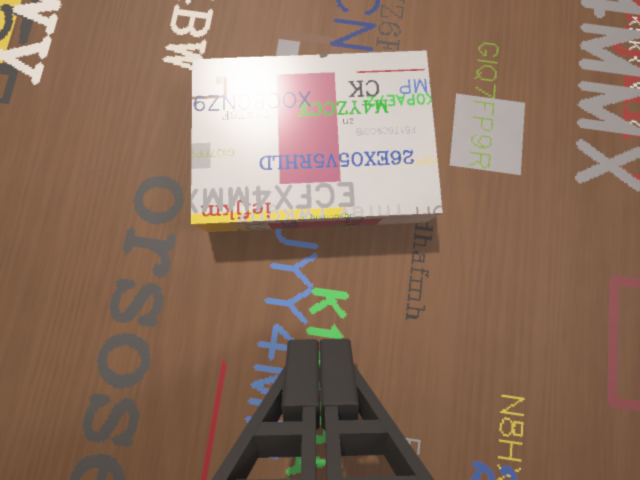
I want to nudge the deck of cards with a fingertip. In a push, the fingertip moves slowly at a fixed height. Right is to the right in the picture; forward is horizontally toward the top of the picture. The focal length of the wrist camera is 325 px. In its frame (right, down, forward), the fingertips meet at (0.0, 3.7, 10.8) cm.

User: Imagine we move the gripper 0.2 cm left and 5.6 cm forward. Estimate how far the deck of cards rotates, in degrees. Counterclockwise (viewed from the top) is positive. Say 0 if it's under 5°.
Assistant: 0
